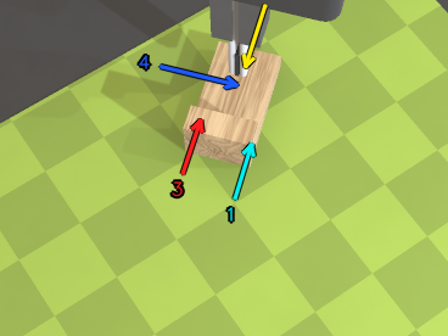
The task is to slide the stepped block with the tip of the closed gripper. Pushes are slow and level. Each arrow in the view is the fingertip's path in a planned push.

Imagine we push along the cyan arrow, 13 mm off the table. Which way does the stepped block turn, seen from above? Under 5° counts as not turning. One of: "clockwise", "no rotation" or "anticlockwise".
anticlockwise

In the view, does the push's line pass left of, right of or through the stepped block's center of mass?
Right of it

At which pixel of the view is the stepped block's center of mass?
(230, 110)
